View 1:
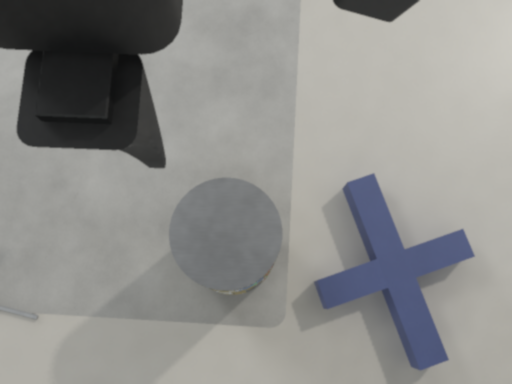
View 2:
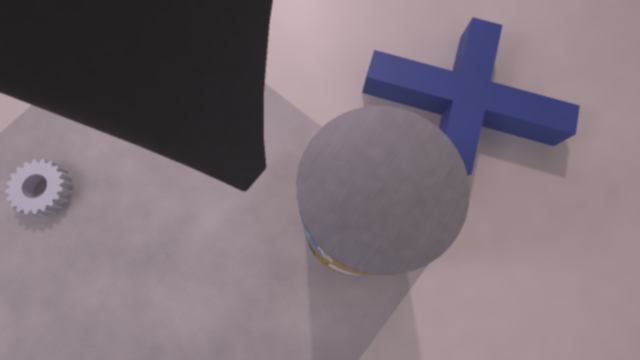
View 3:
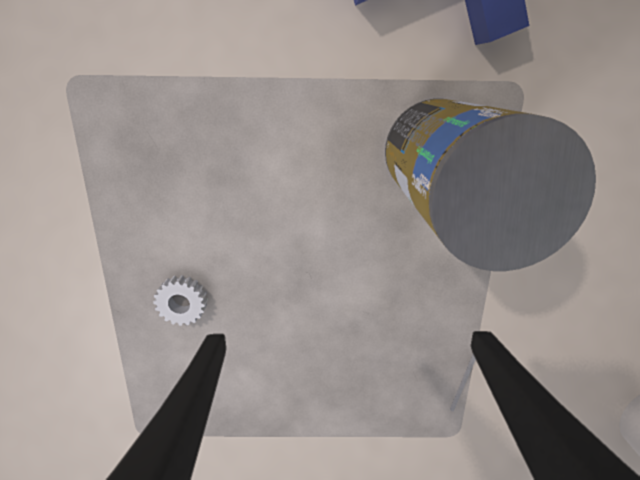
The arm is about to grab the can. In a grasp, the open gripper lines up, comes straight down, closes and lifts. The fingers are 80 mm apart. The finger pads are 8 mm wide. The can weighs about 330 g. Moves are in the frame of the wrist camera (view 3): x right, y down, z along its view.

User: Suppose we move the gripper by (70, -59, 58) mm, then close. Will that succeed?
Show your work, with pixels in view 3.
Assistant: Open fingertips: (404, 184) and (574, 182)
Their height above the table: 96 mm
Way in: clear.
The fingers overlap it by 26 mm from their tips.
Width at the pads: 65 mm
Once gripped, the pads press on it head-on.
Weight: about 330 g
Center of mass: (462, 167), 1 mm horizontally from the middle of where it's gripped
The pads can hold that.
Answer: Yes.

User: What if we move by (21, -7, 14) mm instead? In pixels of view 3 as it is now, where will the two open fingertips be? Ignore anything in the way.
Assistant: (293, 313) and (515, 310)
